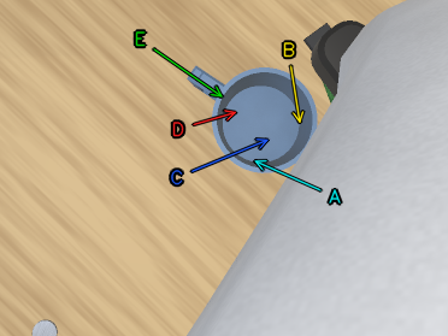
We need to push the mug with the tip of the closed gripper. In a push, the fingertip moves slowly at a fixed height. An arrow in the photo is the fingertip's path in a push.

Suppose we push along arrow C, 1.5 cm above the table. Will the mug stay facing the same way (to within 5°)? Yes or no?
No
